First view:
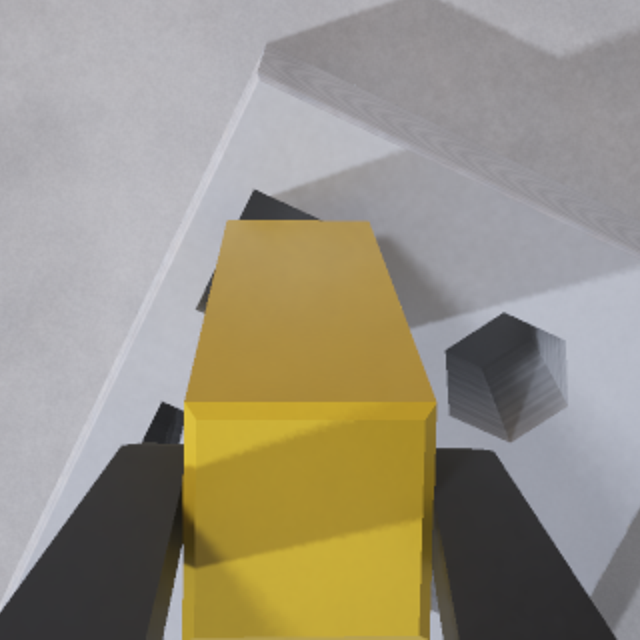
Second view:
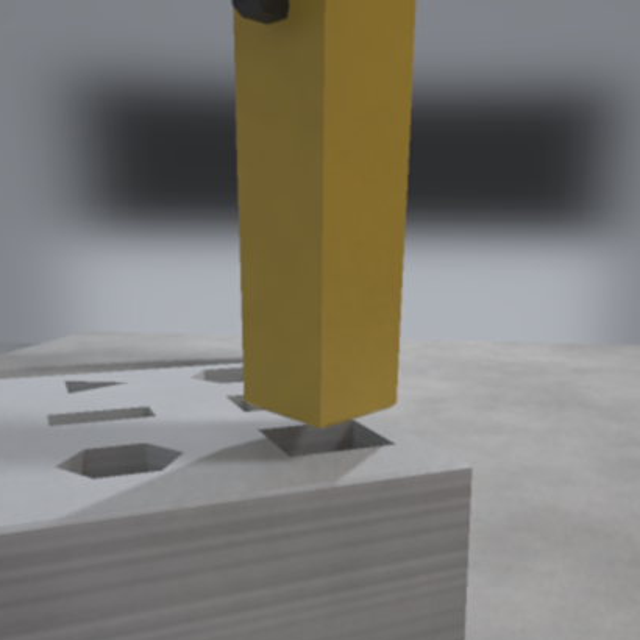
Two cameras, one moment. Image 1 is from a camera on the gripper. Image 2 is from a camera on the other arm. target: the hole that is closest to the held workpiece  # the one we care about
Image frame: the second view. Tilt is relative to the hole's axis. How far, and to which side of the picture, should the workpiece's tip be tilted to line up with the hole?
2° to the right
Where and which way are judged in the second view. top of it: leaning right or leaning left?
right
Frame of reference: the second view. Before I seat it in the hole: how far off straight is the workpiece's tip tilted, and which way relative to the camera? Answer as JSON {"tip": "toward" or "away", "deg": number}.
{"tip": "away", "deg": 3}
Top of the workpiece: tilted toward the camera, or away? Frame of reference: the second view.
Toward
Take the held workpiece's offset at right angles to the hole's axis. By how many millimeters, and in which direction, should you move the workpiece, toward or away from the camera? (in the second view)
2 mm away from the camera
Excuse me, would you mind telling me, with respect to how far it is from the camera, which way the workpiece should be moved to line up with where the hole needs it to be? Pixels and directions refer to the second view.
Farther from the camera
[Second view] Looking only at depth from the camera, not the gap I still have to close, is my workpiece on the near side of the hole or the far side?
It's on the near side.
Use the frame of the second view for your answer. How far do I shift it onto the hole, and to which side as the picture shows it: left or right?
1 mm to the right
